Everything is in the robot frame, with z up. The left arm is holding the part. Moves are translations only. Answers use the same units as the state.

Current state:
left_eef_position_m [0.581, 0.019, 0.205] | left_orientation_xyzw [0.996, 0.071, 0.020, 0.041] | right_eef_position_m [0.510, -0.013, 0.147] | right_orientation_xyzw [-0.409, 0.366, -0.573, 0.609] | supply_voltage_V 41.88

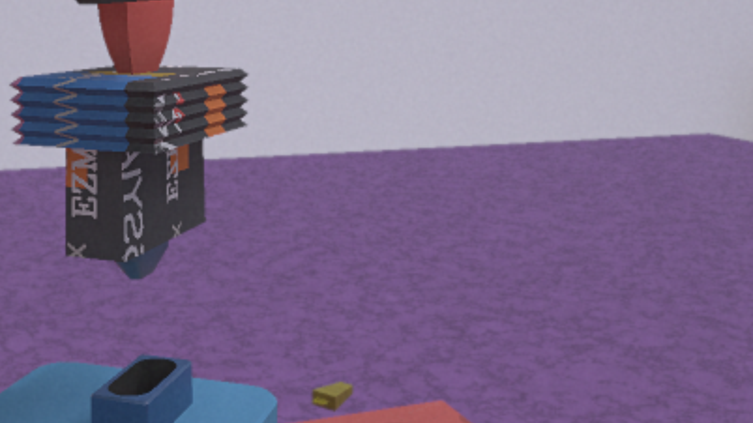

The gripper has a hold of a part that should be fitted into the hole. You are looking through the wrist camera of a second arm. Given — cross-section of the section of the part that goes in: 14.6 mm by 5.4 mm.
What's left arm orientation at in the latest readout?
[0.996, 0.071, 0.020, 0.041]
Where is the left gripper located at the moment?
[0.581, 0.019, 0.205]
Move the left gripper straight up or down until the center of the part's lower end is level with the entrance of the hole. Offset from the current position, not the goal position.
[0.000, 0.000, -0.014]
